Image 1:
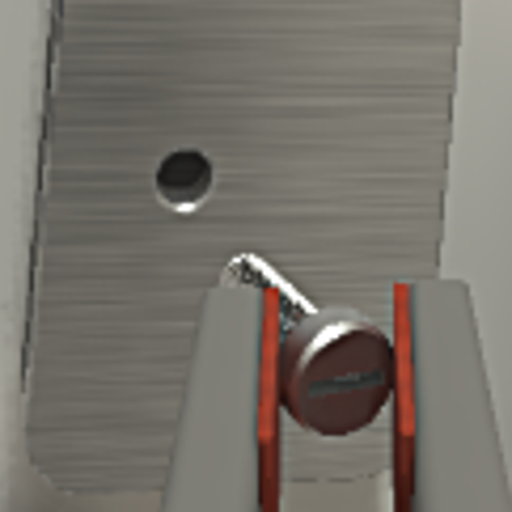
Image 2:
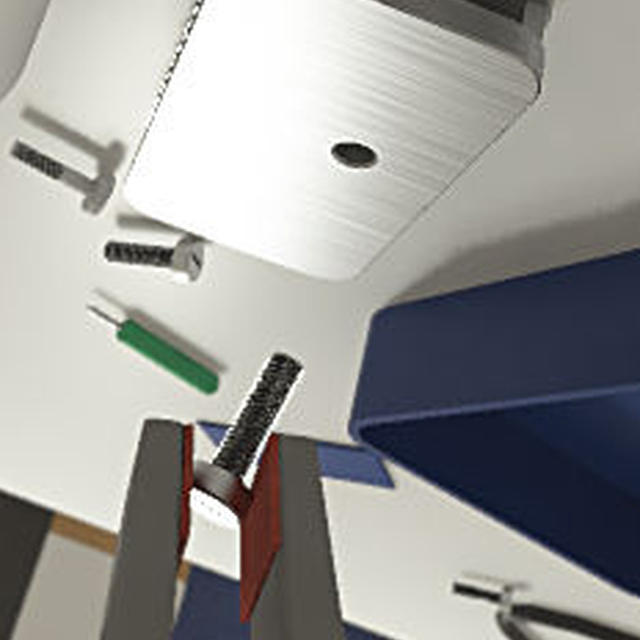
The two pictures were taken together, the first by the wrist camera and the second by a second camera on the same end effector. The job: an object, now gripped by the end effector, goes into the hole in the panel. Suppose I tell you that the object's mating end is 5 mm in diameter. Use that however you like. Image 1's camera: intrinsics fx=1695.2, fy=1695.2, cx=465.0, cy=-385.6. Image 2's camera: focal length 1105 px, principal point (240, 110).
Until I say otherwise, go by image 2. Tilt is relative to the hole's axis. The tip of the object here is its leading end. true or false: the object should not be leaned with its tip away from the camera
true
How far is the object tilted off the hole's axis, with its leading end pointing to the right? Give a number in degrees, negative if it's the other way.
14
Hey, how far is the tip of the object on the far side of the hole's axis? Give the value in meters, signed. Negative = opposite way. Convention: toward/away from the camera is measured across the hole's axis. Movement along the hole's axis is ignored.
0.002
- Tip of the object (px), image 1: (243, 280)
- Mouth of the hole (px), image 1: (185, 179)
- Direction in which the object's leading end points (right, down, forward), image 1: [-0.49, -0.03, 0.87]
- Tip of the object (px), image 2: (288, 361)
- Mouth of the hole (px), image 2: (354, 155)
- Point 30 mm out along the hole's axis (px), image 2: (309, 337)
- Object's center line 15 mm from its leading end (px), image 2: (235, 457)
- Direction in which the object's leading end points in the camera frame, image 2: [0.48, -0.71, 0.52]
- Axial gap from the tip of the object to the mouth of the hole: 0.033 m
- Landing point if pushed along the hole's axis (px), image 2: (340, 159)
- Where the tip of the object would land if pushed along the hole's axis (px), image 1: (199, 155)
